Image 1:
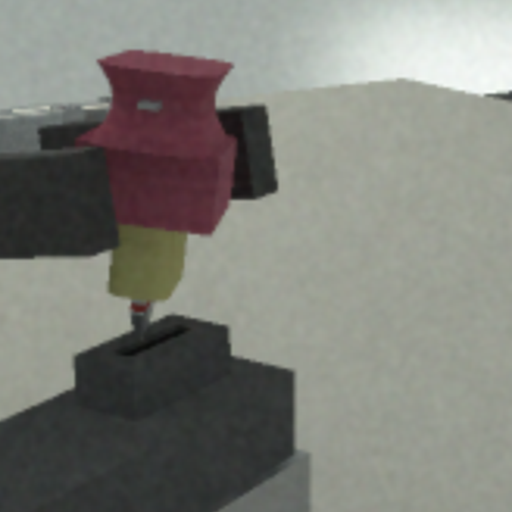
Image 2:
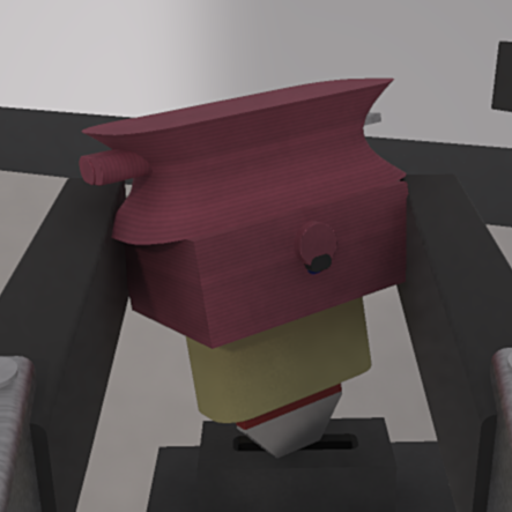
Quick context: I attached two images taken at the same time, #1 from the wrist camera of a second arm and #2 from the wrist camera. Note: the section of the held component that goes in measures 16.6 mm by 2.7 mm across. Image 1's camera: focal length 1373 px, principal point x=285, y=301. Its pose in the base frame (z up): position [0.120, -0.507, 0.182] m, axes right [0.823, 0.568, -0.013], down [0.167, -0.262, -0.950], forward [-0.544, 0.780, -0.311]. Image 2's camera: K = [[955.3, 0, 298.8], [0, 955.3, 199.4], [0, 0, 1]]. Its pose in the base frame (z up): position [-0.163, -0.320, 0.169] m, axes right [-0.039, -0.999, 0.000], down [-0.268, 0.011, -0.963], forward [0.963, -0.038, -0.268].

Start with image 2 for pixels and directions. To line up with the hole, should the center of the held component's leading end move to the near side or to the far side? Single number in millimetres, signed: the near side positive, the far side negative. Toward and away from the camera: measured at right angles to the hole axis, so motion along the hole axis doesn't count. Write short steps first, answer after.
Image 2: bottom at x=296, y=447, hole at x=295, y=442
Image 1: bottom at x=140, y=333, hole at x=153, y=340
Let g be the gap along the axis, d the offset away from image 2's camera, and s the offset to the right in image 2
s ≈ 0.2 mm
In image 2 it looks -0.7 mm out along the axis: 0.87 g + 0.5 d = -0.7
In image 1 it looks 1.4 mm out along the axis: 0.94 g - 0.23 d - 0.25 s = 1.4
Solving: g = 0.8 mm, d = -2.9 mm
Final answer: -2.9
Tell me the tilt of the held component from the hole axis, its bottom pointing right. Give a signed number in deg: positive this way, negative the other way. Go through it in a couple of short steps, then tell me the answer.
Bottom at x=296, y=447
50 mm back along its center line: x=243, y=104
If it were straight, that would be at x=296, y=104
The difference has a component of 53.6 px left
At about 7.58 px/mm, that's 53.6 / 7.58 = 7.1 mm
Its tail end leans asin(7.1 / 50) = 8° that way, so its bottom points right
Final answer: 8
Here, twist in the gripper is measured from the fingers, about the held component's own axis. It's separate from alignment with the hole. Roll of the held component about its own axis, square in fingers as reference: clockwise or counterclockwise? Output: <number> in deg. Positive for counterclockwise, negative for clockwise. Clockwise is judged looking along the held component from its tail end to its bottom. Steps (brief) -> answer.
Across its bottom, its midline runs from x=274, y=457 to x=318, y=438
Square in the fingers, that would run from x=270, y=451 to x=322, y=443
So it's rolled about 31° counterclockwise
Final answer: 31
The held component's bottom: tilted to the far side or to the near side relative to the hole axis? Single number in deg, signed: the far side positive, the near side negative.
-4
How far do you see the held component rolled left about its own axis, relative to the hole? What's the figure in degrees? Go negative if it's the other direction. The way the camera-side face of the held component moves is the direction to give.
-31
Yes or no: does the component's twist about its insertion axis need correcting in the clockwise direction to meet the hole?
Yes
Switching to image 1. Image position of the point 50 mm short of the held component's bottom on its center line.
x=169, y=63
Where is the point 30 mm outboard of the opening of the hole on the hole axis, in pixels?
x=146, y=181
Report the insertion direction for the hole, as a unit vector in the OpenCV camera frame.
[0.01, 0.95, 0.31]
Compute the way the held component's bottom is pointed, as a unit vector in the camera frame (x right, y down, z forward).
[-0.13, 0.96, 0.24]
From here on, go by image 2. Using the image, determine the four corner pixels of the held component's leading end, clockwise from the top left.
x=272, y=455, x=315, y=437, x=320, y=439, x=276, y=458
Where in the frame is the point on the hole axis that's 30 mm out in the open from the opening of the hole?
x=295, y=249
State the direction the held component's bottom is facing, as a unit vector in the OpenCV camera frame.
[0.14, 0.97, 0.20]
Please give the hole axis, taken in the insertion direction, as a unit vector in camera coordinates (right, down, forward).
[0.00, 0.96, 0.27]
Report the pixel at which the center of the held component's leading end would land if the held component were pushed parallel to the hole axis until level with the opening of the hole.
x=296, y=452
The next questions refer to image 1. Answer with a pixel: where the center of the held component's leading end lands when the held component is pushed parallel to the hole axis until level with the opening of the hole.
x=141, y=337
